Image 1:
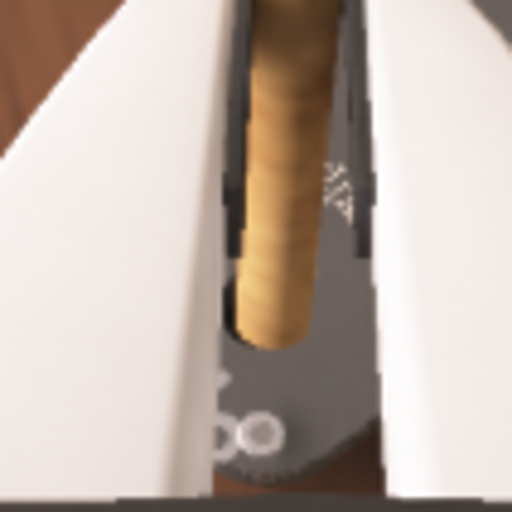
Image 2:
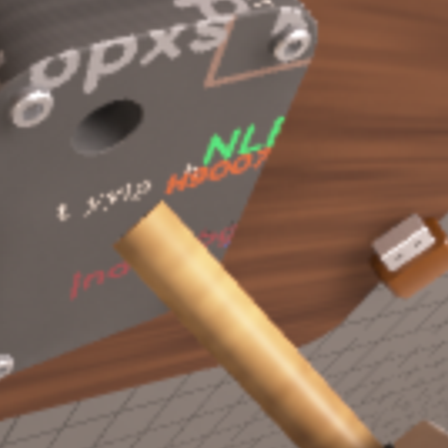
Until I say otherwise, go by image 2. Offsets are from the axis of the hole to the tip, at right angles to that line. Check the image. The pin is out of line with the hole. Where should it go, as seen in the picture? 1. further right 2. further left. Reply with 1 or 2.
1
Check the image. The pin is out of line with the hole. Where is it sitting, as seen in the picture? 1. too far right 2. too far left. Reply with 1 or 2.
2
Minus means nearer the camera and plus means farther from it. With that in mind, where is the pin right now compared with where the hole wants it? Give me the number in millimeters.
-3 mm
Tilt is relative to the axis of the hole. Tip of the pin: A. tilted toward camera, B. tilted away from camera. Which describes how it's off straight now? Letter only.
A
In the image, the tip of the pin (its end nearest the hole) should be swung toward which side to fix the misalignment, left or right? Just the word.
right
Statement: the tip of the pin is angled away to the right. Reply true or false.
false
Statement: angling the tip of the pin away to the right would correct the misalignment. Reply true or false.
true
